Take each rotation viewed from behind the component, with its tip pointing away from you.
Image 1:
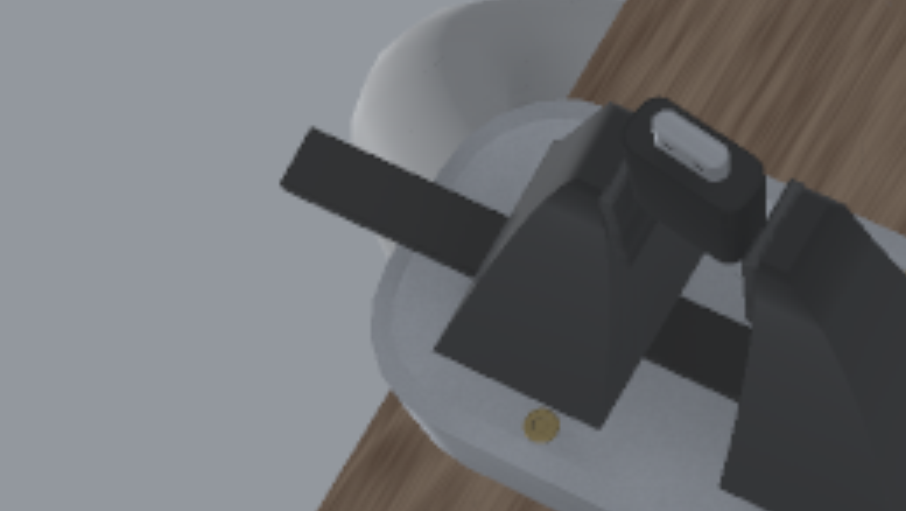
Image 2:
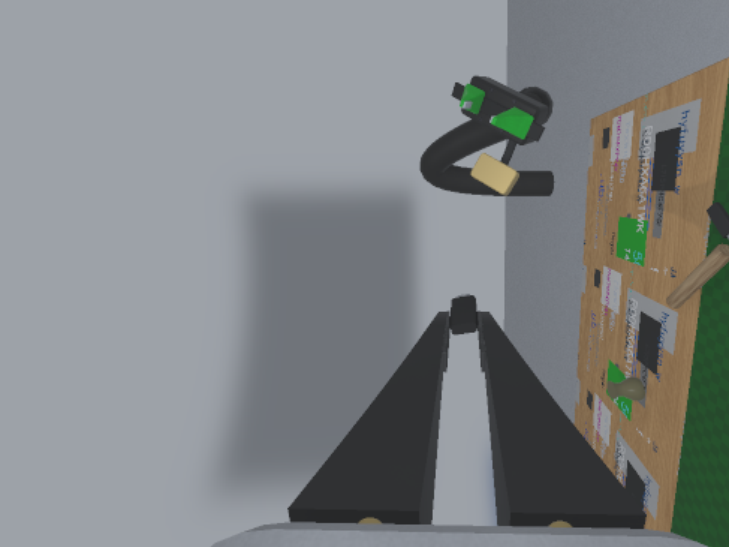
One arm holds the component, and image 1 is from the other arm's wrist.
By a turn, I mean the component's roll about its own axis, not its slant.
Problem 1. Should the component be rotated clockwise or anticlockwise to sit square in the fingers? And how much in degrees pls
clockwise, 9 deg
